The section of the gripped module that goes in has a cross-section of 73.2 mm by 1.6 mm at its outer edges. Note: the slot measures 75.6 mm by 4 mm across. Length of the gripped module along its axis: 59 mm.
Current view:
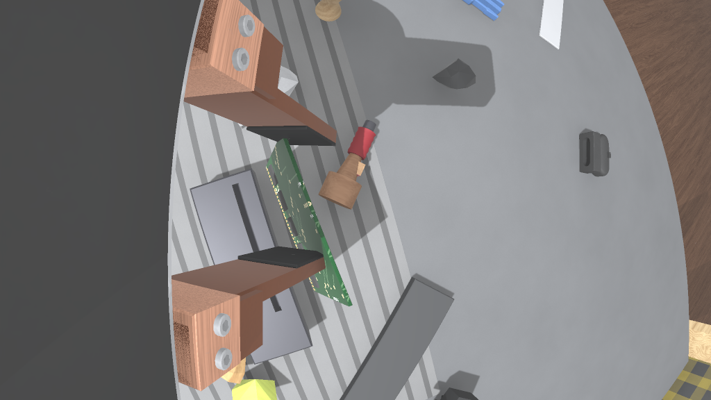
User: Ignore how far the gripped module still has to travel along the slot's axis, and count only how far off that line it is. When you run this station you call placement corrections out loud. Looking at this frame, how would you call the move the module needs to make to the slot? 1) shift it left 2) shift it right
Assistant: 1

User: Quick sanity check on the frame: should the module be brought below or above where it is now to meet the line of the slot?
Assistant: Below

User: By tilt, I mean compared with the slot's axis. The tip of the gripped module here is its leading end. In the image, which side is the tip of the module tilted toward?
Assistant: Left

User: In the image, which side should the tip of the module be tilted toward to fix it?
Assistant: Right

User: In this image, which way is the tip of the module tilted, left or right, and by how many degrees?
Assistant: Left, 8 degrees

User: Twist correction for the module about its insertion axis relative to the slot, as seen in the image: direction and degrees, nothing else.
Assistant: clockwise 3°

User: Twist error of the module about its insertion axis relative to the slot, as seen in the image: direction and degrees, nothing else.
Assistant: counterclockwise 3°

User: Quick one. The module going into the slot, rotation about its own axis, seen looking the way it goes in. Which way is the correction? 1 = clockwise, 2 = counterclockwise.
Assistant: 1

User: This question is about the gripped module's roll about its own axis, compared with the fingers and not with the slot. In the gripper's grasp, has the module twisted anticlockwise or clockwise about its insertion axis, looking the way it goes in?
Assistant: Anticlockwise

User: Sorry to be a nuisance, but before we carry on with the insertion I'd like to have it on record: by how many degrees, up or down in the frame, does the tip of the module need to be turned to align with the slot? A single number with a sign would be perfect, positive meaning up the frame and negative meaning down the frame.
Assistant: +8°
